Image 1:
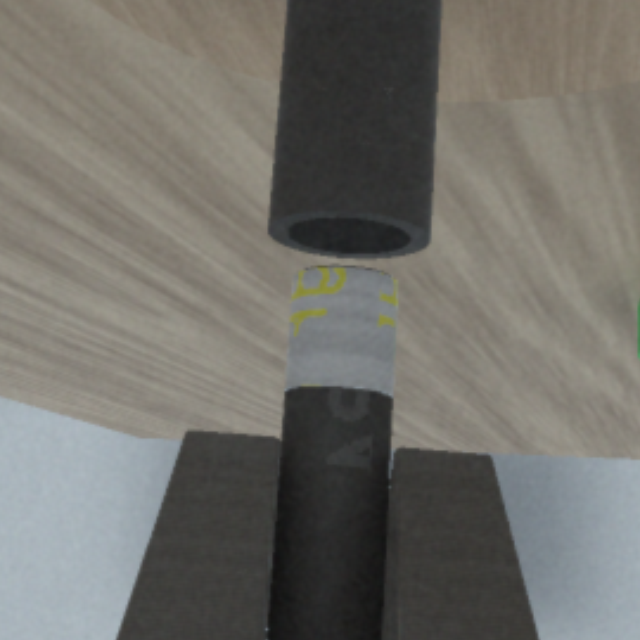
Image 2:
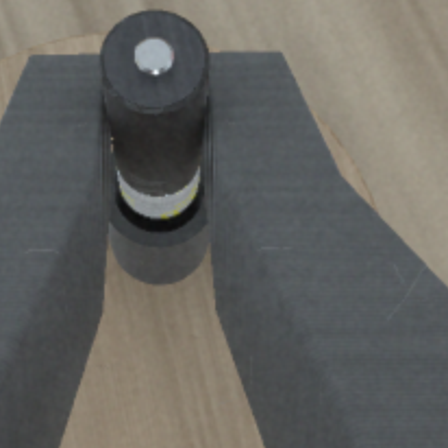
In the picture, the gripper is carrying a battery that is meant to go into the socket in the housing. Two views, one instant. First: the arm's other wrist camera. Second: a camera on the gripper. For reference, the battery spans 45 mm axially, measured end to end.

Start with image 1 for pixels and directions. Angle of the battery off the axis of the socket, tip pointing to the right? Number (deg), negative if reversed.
0

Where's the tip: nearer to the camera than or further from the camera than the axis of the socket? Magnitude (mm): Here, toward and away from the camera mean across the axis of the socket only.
0 mm

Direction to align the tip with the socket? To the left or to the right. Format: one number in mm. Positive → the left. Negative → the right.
0
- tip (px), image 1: [345, 277]
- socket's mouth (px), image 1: [348, 236]
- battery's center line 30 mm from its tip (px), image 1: [327, 591]
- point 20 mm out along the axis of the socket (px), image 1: [335, 436]
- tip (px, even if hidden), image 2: [158, 179]
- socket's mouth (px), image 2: [158, 187]
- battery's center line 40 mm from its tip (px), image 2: [154, 74]
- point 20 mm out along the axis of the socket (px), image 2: [158, 145]
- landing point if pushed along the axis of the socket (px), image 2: [158, 187]
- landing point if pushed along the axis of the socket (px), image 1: [348, 236]
